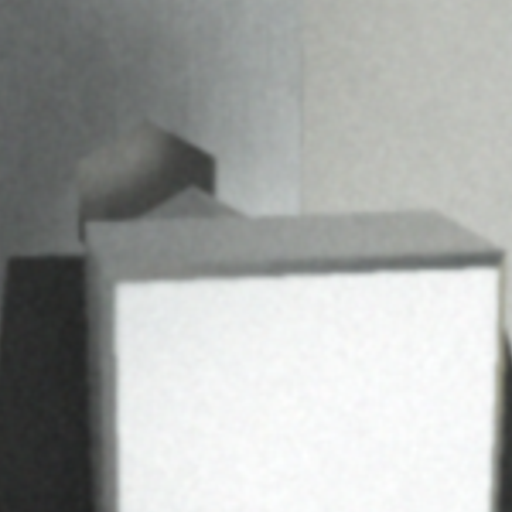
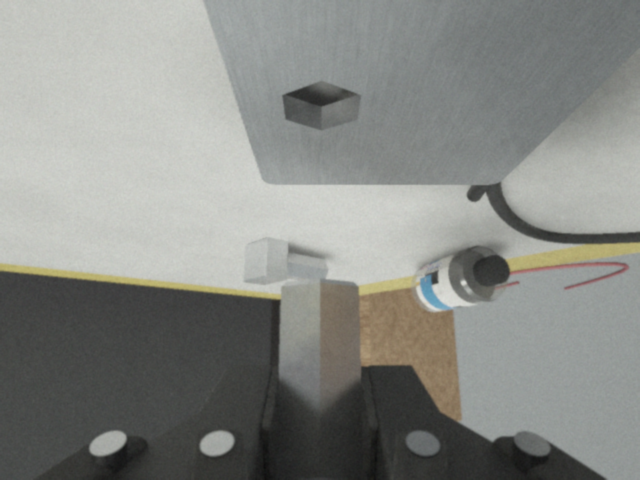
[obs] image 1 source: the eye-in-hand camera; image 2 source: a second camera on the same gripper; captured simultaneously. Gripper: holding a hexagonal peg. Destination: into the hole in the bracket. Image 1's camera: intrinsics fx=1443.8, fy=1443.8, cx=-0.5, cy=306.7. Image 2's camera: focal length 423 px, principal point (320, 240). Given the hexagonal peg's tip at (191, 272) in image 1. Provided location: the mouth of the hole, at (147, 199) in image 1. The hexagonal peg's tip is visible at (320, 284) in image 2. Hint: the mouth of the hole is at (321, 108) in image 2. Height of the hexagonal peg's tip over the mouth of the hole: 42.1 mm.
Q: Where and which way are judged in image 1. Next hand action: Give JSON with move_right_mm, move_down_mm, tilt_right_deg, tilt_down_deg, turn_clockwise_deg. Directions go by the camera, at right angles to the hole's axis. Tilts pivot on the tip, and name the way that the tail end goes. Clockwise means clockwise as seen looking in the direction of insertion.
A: {"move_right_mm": -0.4, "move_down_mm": -0.6, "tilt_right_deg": 0, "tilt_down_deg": 0, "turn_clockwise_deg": 0}
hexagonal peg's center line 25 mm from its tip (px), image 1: (229, 334)
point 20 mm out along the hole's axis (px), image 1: (164, 227)
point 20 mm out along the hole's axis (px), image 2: (321, 186)
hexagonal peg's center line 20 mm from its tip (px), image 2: (320, 386)
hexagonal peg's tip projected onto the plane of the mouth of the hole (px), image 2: (320, 106)
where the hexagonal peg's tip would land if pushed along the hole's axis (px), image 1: (150, 204)
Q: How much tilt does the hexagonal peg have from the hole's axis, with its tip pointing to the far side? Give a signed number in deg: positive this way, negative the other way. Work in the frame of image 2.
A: 0
